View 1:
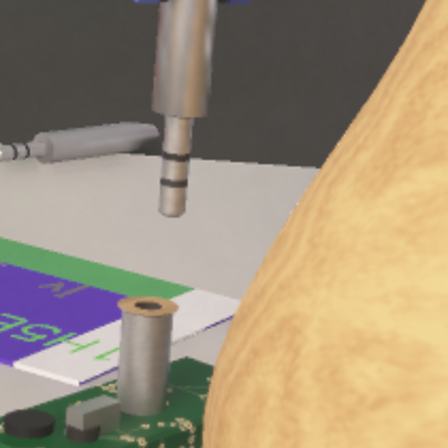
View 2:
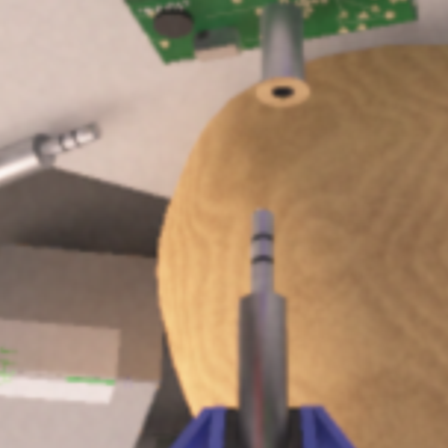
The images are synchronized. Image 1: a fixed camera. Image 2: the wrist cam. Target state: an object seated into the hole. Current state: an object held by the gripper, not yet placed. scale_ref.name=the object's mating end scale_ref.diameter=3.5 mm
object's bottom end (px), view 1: x=171, y=215
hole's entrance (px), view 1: x=148, y=305
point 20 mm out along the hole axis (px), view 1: x=158, y=166
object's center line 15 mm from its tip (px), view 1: x=180, y=103
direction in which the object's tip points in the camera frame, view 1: [-0.13, 0.95, 0.29]
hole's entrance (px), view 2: x=282, y=91
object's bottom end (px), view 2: x=262, y=212
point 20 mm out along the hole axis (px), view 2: x=283, y=209
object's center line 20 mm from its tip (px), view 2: x=262, y=343
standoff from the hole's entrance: 15.8 mm
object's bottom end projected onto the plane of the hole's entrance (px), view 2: x=263, y=122
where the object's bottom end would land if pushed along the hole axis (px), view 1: x=162, y=328
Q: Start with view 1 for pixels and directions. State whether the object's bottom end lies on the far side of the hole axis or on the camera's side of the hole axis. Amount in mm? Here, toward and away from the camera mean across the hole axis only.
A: 9.2 mm to the camera's side
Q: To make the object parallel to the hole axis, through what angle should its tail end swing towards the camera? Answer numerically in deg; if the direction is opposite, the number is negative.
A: 0
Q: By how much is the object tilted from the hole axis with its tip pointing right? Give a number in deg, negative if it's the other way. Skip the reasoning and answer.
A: 0
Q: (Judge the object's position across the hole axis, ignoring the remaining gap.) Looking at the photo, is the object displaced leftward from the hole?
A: No
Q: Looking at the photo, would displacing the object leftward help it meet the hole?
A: Yes
